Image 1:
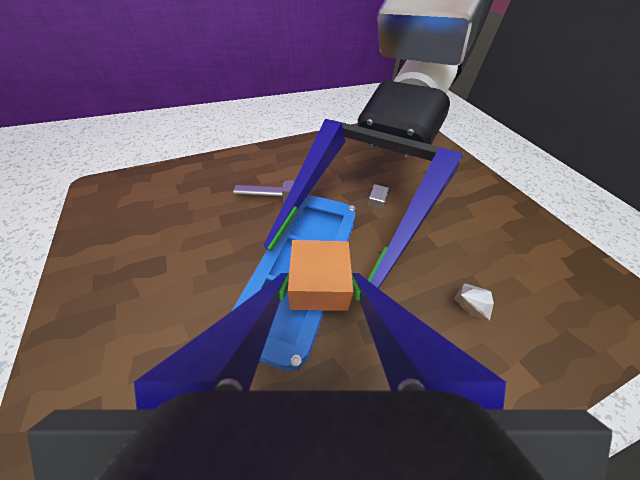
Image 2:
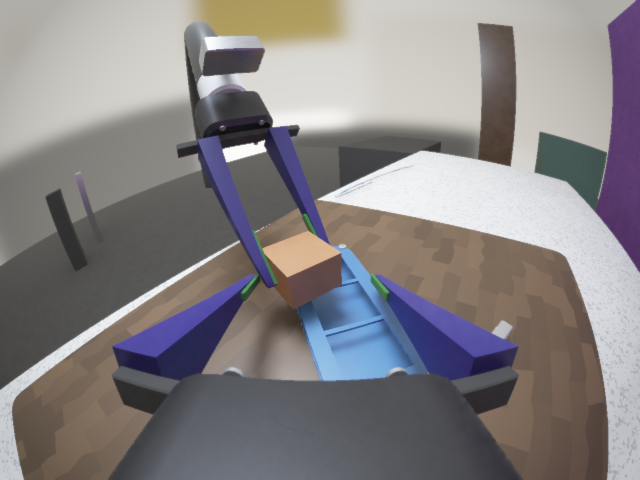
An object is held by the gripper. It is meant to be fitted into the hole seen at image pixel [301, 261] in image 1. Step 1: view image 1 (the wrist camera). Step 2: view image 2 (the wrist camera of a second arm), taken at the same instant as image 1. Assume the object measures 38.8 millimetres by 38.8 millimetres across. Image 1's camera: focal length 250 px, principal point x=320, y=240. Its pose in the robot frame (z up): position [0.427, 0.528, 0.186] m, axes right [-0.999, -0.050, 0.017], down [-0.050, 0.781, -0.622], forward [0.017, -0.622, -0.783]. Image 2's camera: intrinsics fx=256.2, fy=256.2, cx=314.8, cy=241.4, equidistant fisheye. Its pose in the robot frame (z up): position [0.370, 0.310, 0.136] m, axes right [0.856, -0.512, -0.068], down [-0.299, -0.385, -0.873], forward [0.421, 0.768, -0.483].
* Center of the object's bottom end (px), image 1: x=319, y=284
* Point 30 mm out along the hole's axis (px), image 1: x=299, y=238
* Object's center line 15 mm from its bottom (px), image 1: x=319, y=273
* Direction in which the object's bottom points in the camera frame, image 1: [-0.04, 0.64, 0.77]
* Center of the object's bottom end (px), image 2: x=303, y=282
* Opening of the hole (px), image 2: x=342, y=303
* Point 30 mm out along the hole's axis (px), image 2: x=342, y=267
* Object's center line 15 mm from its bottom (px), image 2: x=300, y=265
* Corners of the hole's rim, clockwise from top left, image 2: x=308, y=292, x=358, y=280, x=381, y=314, x=323, y=331
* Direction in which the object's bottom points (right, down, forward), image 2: [0.07, 0.86, 0.51]
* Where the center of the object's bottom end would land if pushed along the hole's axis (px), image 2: x=304, y=292
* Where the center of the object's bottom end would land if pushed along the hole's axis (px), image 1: x=318, y=291
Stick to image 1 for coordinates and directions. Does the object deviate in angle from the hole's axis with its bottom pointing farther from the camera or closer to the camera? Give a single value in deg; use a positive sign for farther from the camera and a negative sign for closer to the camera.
-1
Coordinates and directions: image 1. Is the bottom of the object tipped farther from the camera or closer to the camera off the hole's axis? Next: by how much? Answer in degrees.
1° closer
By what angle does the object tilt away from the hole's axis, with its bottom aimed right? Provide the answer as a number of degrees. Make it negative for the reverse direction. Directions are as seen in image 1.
-1
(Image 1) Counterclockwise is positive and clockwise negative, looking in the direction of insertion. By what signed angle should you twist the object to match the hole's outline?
-19°
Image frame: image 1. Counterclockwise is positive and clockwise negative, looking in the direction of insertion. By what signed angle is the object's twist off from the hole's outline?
+19°
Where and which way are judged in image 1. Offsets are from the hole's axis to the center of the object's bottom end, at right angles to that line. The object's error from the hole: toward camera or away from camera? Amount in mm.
Toward camera, 27 mm.
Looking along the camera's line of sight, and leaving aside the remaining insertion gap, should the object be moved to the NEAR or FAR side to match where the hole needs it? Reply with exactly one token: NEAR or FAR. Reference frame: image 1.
FAR
